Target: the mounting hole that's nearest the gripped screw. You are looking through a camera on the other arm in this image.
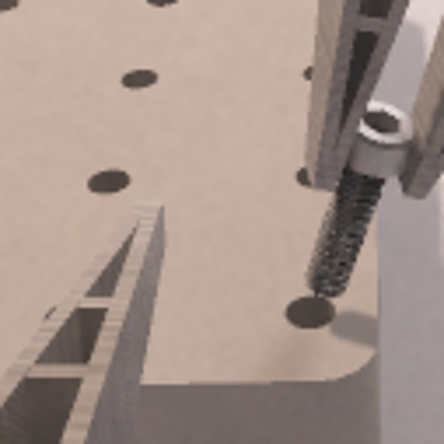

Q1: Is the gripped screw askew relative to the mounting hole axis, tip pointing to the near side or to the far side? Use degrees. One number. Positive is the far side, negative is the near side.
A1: 4.8

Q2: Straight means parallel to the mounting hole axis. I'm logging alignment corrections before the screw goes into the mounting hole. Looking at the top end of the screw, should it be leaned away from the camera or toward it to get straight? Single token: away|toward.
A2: away

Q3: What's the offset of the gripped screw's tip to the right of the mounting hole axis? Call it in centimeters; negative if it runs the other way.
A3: 0.21

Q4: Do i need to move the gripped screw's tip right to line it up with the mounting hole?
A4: No

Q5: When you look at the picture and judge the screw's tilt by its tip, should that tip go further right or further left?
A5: The tip should go further right.

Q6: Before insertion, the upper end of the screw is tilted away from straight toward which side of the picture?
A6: Right

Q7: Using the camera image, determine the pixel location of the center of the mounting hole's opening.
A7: (310, 312)

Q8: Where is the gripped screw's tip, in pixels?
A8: (324, 283)

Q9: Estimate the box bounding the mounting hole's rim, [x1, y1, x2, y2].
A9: [285, 295, 336, 329]

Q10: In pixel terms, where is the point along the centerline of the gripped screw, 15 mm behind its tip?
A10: (354, 197)

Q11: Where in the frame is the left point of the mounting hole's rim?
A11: (285, 314)

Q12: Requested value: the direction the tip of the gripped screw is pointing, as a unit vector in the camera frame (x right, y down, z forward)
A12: [-0.25, 0.75, 0.61]

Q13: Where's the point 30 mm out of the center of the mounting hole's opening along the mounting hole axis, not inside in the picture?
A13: (296, 122)

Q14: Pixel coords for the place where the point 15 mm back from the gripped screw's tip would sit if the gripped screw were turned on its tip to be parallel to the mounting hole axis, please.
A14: (318, 189)

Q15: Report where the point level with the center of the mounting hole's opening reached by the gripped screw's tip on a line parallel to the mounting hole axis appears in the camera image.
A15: (326, 316)
